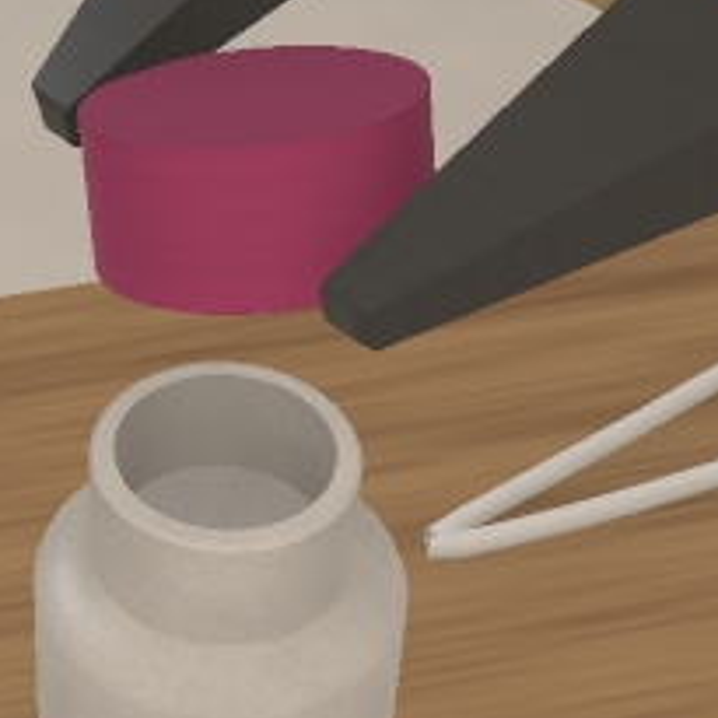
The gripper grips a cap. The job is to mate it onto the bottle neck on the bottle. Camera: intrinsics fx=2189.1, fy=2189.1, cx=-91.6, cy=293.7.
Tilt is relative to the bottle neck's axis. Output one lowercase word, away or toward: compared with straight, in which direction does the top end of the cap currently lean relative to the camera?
away
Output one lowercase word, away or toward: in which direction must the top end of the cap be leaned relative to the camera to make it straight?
toward
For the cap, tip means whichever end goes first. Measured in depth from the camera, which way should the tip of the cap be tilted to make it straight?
Away from the camera
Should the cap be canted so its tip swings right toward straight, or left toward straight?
Left
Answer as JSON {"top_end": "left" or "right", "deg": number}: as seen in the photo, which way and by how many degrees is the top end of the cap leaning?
{"top_end": "left", "deg": 7}
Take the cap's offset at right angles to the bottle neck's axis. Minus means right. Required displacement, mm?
4 mm
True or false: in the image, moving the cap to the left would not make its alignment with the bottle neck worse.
True
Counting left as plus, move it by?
4 mm
